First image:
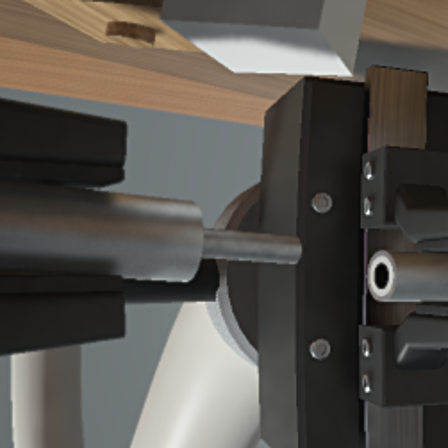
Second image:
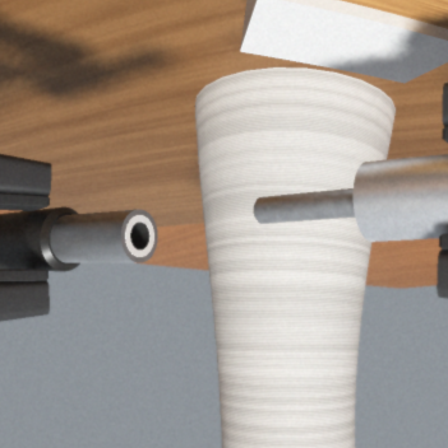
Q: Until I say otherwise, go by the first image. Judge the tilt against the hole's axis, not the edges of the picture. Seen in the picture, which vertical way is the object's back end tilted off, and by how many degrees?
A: Up, 2°
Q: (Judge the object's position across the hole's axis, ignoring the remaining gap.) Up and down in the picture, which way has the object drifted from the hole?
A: Up
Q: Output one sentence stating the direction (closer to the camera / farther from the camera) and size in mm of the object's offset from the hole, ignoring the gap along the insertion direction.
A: The object is 5 mm closer to the camera.
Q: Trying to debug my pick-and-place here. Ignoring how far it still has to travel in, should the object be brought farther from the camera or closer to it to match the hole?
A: Farther
